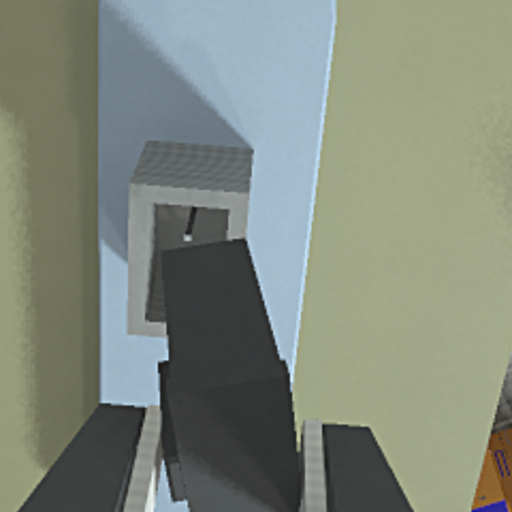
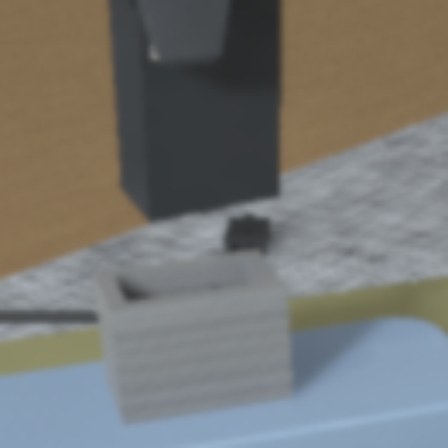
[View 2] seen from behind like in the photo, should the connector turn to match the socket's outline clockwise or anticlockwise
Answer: clockwise
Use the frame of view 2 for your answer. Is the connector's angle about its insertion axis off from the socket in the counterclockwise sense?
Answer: Yes.
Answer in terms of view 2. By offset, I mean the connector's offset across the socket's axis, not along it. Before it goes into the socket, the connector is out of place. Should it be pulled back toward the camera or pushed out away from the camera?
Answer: Pushed out
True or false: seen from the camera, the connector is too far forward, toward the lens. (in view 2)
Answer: True
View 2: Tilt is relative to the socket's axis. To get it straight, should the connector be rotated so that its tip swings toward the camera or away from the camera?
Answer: Toward the camera
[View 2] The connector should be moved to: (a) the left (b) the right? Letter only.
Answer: a
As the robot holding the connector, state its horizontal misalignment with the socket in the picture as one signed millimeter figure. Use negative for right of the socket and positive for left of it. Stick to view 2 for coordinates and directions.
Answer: -2 mm
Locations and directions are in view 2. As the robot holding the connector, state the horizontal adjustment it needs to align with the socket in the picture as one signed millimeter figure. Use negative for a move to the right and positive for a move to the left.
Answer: +2 mm
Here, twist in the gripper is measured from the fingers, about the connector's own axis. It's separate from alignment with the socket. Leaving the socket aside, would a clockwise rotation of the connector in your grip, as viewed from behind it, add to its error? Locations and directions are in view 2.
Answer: No
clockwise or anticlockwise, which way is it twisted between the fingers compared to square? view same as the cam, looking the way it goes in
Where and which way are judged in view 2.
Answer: anticlockwise
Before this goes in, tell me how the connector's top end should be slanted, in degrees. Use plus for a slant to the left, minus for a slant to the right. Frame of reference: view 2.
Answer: +3°
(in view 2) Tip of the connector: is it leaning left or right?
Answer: Left.
